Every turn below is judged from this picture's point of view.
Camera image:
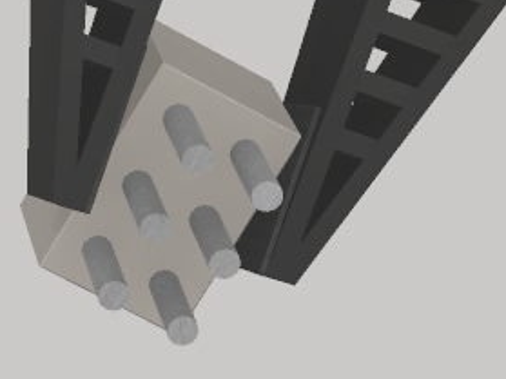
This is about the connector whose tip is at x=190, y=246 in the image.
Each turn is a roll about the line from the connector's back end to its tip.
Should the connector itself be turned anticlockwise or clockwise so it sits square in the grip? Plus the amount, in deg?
anticlockwise, 8°
